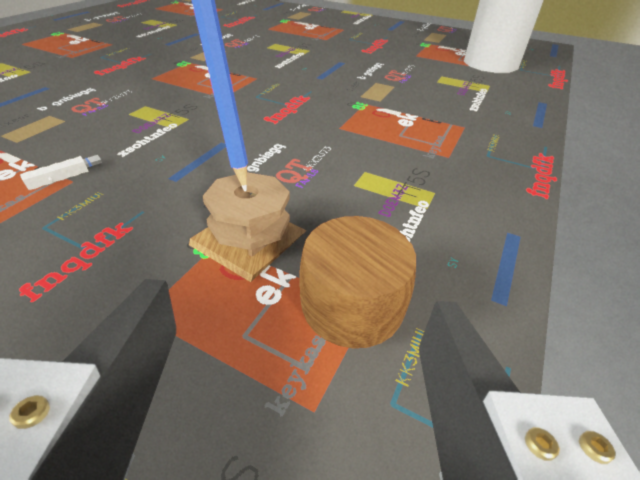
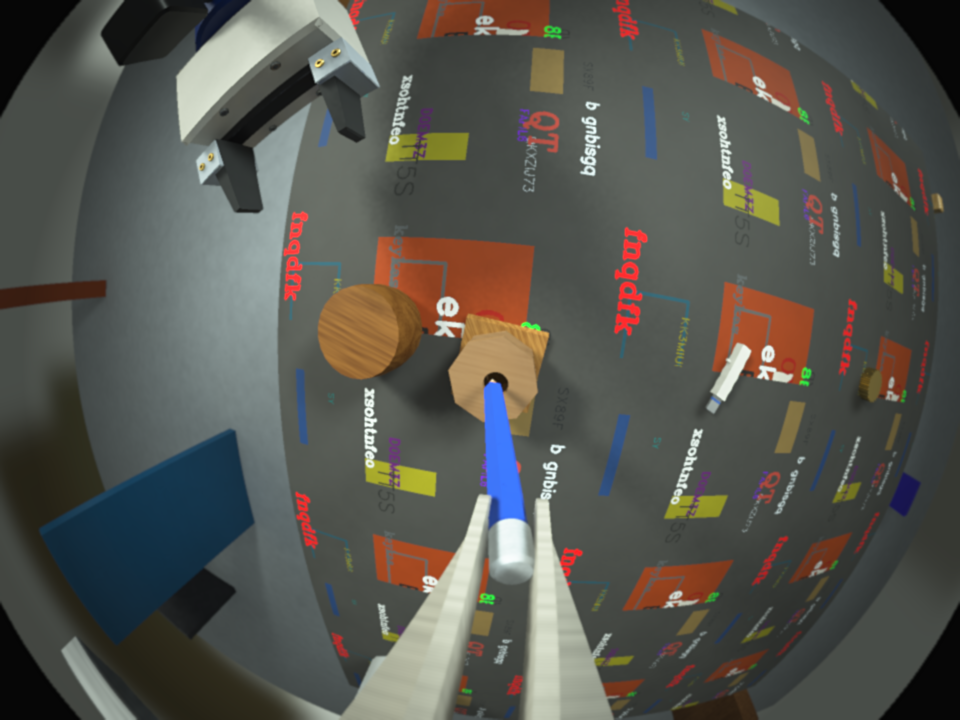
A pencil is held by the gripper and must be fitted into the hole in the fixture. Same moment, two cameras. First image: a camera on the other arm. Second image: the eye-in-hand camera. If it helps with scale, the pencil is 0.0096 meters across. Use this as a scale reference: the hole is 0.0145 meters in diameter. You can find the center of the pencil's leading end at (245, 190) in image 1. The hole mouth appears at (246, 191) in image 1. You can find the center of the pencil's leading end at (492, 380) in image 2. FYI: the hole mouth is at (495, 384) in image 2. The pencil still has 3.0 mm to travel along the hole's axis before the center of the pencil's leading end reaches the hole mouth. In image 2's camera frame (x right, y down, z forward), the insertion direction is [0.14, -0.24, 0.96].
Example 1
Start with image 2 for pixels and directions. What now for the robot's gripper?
Swing the pencil's rear end 7.9 degrees to the left and 2.6 degrees away from the viewer, pivoting on its leading end. Move the pencil 2.4 mm to the right and 2.6 mm away from the viewer. Then slide it straight in.
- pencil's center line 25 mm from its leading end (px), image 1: (236, 150)
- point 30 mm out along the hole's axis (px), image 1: (242, 145)
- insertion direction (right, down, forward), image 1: [-0.06, 0.76, 0.65]
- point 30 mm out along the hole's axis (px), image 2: (489, 404)
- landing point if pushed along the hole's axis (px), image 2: (492, 378)
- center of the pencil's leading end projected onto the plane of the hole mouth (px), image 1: (245, 195)
